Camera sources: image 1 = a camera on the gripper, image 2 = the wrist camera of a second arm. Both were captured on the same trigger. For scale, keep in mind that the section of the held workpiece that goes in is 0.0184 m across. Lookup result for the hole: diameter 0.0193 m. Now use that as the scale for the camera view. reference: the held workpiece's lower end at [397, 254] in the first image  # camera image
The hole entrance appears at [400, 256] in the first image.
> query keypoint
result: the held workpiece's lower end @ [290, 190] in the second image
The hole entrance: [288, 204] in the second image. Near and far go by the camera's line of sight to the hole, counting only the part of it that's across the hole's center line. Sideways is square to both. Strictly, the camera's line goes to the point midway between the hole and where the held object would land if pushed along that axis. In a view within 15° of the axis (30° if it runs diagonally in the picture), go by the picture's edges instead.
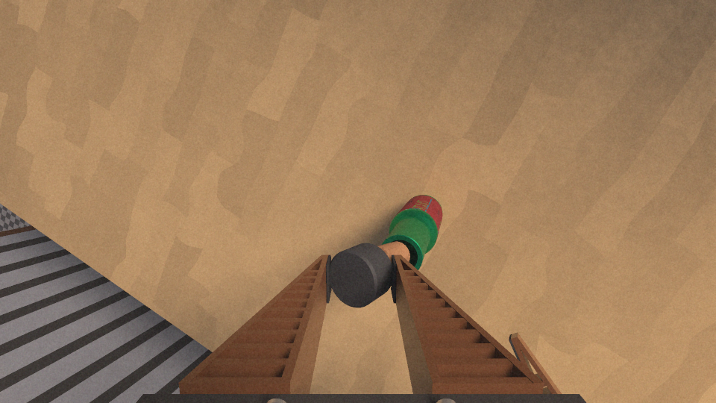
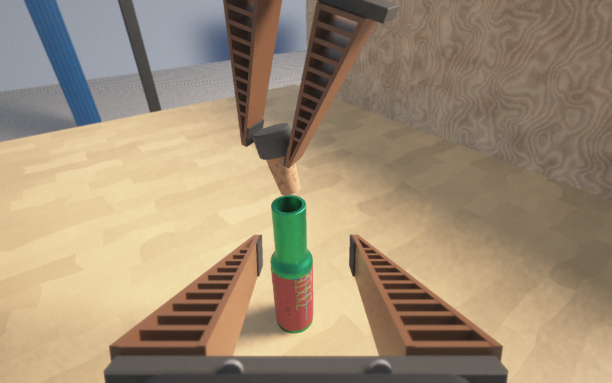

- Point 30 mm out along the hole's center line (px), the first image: [390, 275]
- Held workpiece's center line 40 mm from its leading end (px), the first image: [356, 276]
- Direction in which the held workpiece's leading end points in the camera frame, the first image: [0.54, -0.13, 0.83]
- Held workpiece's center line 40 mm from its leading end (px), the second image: [273, 136]
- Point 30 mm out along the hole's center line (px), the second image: [286, 167]
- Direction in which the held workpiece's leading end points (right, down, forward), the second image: [0.27, 0.88, 0.39]
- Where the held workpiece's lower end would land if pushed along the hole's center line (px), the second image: [291, 201]
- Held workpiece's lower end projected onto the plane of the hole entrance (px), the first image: [400, 249]
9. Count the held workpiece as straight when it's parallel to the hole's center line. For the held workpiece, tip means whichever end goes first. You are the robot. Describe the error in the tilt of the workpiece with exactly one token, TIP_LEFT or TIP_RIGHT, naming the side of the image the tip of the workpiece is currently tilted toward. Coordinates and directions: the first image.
TIP_RIGHT
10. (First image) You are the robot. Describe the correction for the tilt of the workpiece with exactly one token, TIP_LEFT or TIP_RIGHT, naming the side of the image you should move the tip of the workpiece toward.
TIP_LEFT
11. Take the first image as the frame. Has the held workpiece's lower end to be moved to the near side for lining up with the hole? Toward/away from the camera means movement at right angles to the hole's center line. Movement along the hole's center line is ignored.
No
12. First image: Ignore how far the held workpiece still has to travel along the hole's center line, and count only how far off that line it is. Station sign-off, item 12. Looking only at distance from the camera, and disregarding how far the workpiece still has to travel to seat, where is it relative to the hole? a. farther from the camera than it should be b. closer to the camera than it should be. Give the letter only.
b
